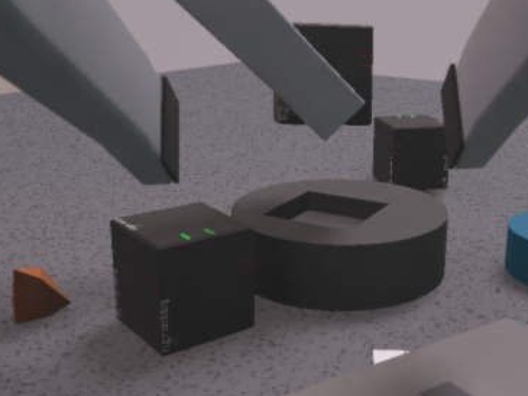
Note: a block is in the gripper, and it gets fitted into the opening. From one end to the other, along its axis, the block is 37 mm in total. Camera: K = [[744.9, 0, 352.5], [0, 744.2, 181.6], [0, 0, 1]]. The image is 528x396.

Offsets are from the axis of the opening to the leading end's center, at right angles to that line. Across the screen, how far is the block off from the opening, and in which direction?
3.3 mm to the left
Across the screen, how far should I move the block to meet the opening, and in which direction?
3.3 mm to the right
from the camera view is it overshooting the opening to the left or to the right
to the left
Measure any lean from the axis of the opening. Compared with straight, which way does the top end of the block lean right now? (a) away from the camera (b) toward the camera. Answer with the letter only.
a
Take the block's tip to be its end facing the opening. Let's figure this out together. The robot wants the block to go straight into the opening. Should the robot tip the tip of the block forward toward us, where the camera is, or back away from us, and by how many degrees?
Back away from us, 10 degrees.
